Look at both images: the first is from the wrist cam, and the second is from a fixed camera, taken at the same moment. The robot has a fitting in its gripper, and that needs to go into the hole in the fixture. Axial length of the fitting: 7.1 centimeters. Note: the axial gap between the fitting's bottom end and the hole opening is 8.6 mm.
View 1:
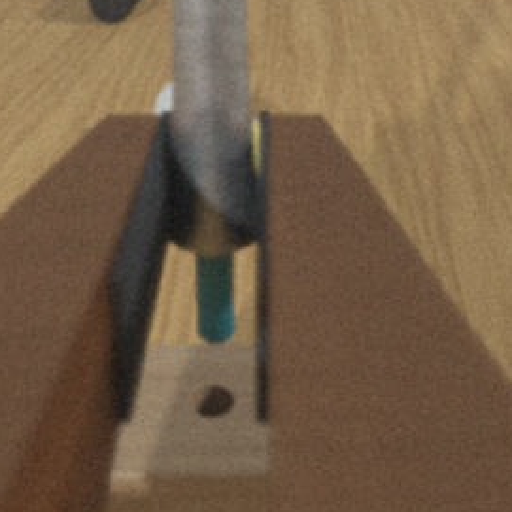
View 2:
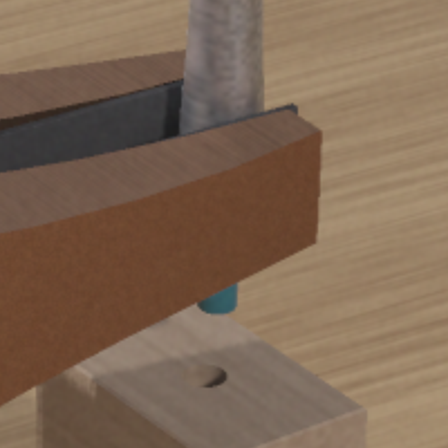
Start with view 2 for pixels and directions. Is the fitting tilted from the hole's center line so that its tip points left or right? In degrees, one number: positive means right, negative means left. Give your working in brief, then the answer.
Tip at (217, 305)
30 mm back along its center line: (224, 52)
If it were straight, that would be at (221, 54)
The difference has a component of 3.0 px right
At about 9.61 px/mm, that's 3.0 / 9.61 = 0.3 mm
Its top leans asin(0.3 / 30) = 1° that way, so its tip points left
So: -1
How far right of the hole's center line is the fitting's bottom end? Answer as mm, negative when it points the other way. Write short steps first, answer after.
Tip at (217, 305), hole at (204, 376)
Gap along the axis ≈ 8.6 mm
Pushed straight in, it lands at (215, 374)
Its miss has a component of 11.0 px right
Scale that way ≈ 9.22 px/mm
Offset = 11.0 / 9.22 = 1.2 mm
So: 1.2
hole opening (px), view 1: (213, 401)
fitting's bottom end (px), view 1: (216, 331)
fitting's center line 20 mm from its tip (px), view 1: (213, 171)
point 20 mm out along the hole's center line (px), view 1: (211, 249)
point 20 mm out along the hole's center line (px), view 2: (207, 213)
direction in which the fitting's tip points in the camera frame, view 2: [0.00, 0.87, 0.49]
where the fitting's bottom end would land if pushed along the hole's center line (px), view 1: (217, 393)
